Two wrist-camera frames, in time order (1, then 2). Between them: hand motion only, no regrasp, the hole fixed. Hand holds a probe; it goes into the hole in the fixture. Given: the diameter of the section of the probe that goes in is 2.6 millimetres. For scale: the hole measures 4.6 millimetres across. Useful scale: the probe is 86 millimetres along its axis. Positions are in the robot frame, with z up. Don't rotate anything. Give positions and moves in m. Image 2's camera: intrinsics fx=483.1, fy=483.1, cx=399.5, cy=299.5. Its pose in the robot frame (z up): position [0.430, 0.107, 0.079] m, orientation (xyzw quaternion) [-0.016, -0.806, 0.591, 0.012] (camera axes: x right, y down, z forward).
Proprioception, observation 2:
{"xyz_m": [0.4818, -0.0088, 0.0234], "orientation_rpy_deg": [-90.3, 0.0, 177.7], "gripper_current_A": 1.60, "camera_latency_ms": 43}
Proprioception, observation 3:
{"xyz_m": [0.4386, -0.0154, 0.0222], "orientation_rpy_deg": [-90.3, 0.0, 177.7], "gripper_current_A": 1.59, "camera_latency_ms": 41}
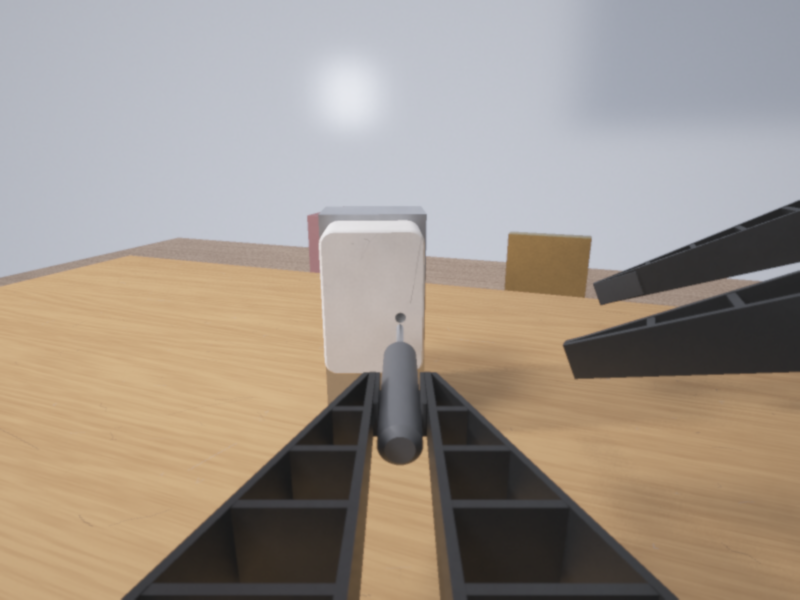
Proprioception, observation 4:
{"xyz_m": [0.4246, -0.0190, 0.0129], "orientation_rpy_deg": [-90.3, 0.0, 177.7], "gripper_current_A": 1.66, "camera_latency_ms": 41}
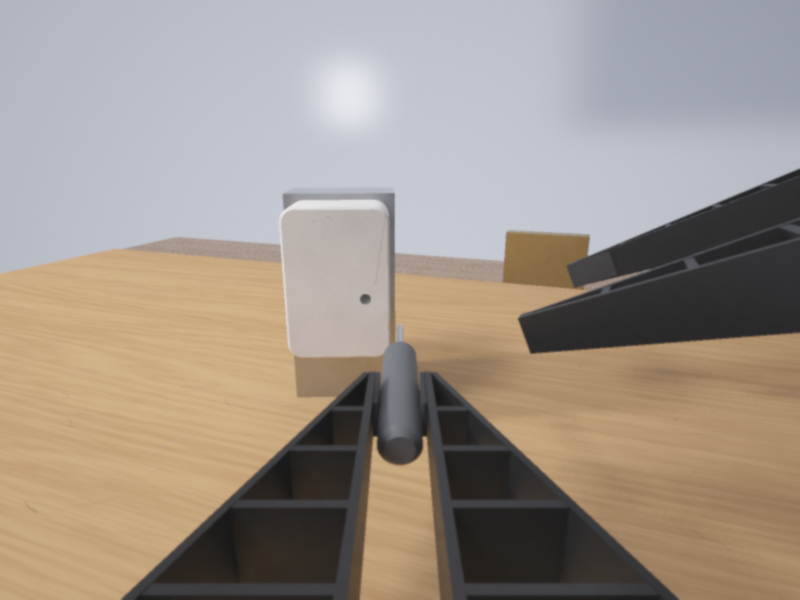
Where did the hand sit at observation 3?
[0.4386, -0.0154, 0.0222]
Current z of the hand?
0.0129
